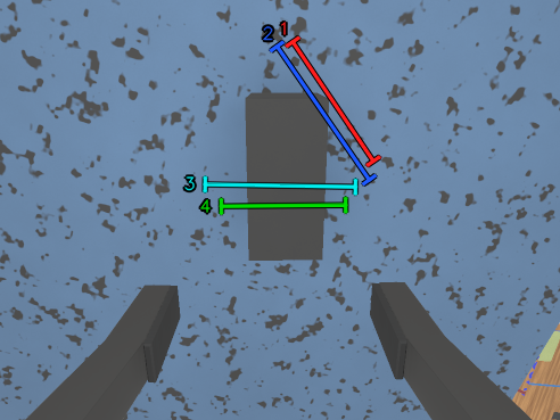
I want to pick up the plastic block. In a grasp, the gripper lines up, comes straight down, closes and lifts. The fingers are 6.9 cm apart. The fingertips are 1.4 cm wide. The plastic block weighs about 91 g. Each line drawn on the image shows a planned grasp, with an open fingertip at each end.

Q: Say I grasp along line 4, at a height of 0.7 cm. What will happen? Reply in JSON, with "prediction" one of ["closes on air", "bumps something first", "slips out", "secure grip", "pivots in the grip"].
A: {"prediction": "secure grip"}
